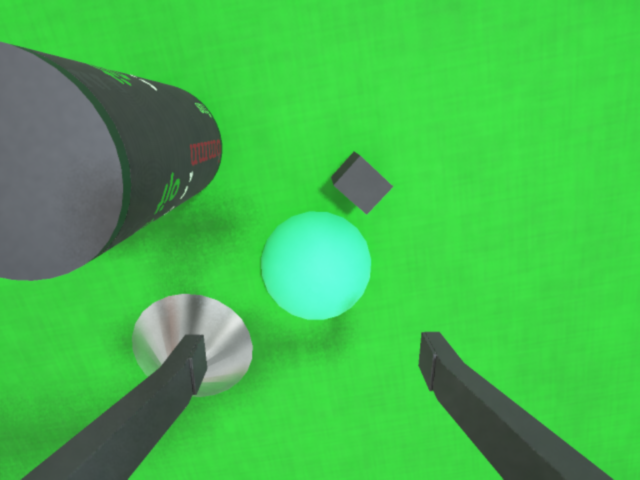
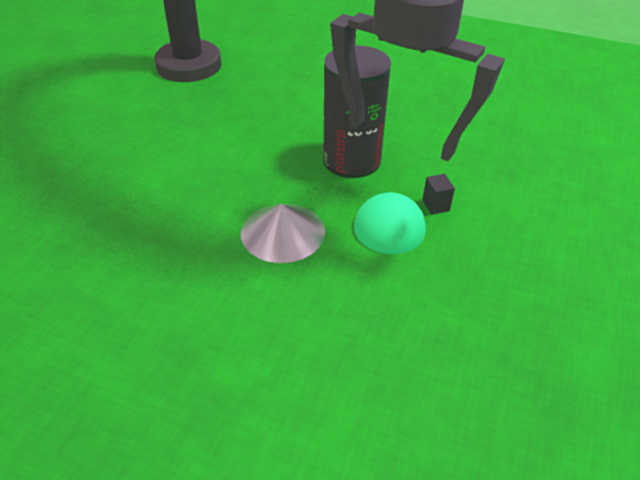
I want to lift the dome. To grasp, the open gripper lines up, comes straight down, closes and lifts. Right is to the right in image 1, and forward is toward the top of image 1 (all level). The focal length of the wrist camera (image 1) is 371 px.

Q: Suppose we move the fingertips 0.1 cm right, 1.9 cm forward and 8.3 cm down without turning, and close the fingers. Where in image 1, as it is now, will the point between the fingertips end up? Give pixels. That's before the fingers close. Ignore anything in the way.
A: [314, 238]

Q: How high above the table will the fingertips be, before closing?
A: 2.1 cm

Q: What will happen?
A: It slips out of the fingers as they lift.

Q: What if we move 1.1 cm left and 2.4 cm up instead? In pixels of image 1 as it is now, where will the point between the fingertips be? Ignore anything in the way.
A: [279, 394]

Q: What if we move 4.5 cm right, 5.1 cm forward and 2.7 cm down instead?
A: [419, 205]
